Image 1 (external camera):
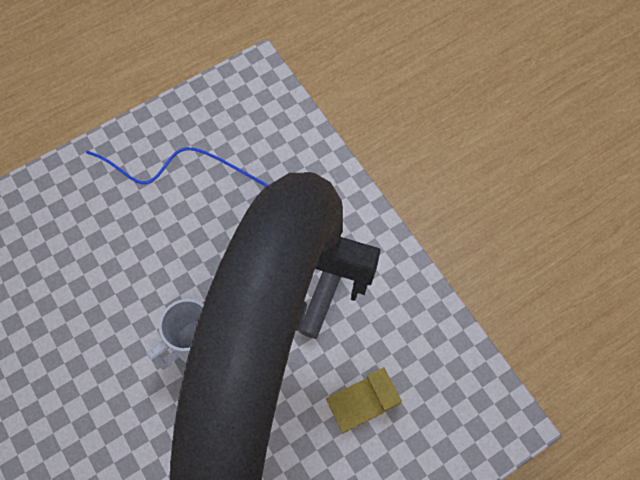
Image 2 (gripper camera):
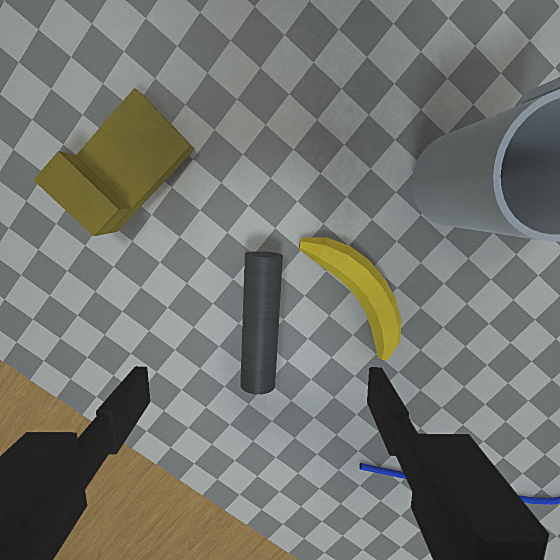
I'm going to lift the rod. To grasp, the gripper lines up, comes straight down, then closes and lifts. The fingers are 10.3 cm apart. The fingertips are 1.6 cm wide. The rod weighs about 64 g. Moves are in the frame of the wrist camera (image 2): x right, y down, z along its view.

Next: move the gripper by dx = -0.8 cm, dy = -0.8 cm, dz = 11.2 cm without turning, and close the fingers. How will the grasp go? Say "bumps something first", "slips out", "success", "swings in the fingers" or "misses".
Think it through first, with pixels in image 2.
Open fingertips: [192, 332] and [321, 332]
Their height above the table: 1.6 cm
Way in: clear.
The fingers overlap it by 1.3 cm from their tips.
Width at the pads: 2.9 cm
Once gripped, the pads press on it about 5° from head-on.
Weight: about 64 g
Center of mass: [260, 322], 0.8 cm horizontally from the middle of where it's gripped
The pads can hold that.
Answer: success

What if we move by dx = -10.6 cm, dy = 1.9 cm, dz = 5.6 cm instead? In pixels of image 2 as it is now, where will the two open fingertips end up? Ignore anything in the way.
[16, 387] and [178, 388]

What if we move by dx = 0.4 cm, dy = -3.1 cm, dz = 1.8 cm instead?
[169, 315] and [366, 316]
